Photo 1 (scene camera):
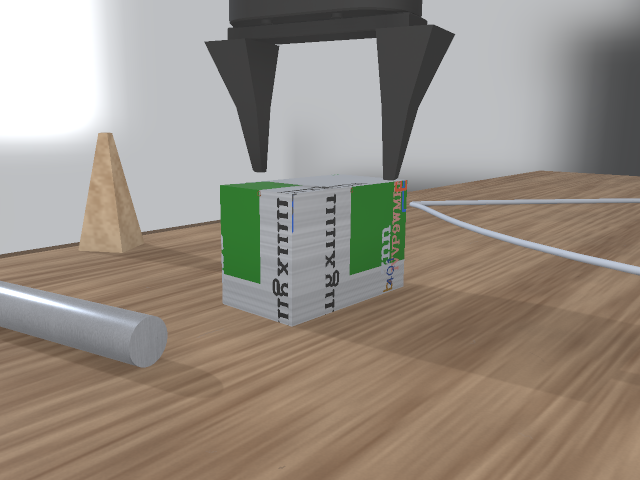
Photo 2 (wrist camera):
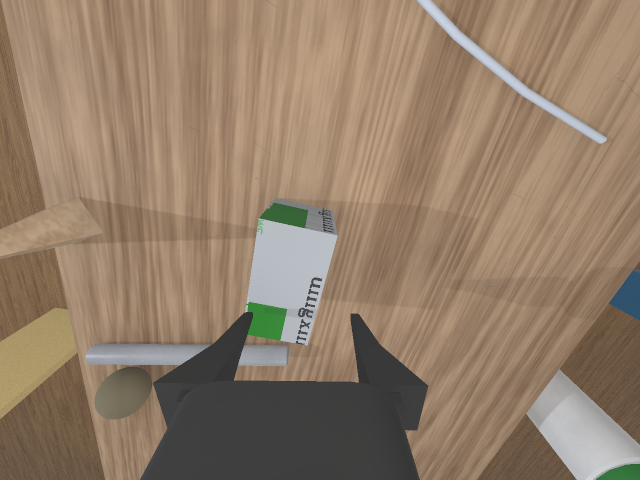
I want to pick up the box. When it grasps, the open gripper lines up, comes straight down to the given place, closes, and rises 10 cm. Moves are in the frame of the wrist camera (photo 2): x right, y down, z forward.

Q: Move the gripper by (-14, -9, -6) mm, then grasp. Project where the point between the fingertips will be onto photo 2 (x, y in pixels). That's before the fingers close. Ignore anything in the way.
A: (279, 303)

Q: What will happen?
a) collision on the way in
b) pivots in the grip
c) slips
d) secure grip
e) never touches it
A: e

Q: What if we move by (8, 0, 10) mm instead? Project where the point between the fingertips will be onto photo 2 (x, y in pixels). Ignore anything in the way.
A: (314, 310)

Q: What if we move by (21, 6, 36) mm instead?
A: (330, 309)
